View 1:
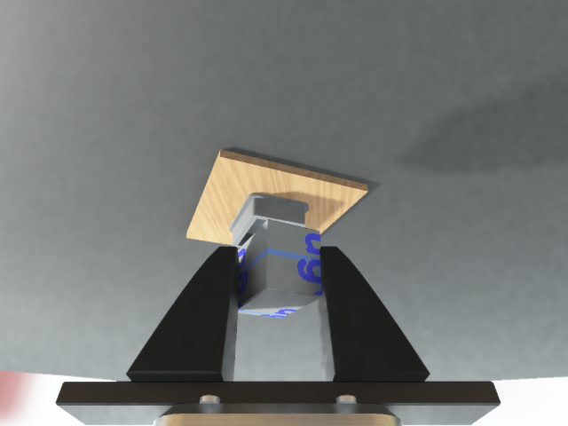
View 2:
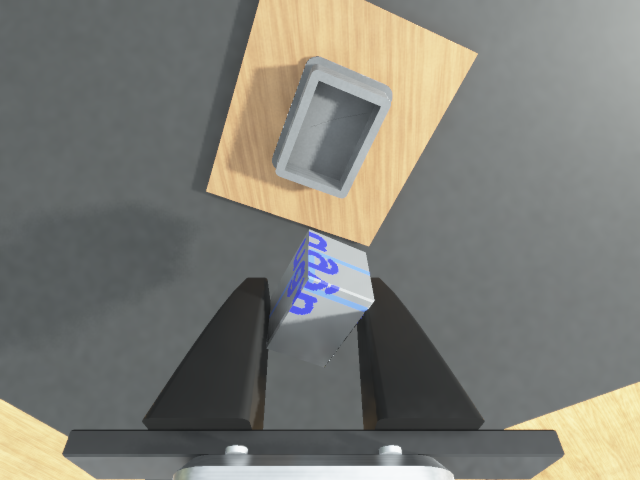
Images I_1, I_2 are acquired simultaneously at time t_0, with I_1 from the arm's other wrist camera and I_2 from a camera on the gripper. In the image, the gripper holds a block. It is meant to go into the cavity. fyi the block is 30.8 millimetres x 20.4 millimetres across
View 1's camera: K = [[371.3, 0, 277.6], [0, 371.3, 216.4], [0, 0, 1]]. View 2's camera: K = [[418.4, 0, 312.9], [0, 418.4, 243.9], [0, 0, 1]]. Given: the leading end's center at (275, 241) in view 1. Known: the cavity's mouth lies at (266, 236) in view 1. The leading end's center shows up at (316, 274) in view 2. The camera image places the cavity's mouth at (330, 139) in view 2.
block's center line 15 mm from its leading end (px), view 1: (275, 279)
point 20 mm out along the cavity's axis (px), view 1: (266, 274)
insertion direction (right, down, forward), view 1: [0.00, -0.87, 0.48]
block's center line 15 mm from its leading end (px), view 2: (316, 304)
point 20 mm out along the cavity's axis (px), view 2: (332, 164)
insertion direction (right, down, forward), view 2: [0.00, -0.56, 0.83]
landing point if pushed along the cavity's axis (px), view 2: (316, 240)
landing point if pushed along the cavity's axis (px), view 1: (275, 193)

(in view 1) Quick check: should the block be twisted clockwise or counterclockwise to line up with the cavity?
counterclockwise

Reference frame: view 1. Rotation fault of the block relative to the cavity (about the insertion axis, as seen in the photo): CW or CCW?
CW

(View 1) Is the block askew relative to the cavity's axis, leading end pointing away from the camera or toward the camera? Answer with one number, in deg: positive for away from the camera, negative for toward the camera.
0

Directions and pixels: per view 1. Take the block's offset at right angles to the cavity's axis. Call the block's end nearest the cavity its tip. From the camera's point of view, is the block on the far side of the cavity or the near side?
The near side

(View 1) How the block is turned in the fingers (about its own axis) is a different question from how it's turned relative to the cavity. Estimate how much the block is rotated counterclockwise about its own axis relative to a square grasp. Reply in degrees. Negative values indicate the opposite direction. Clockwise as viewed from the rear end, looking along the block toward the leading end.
-26
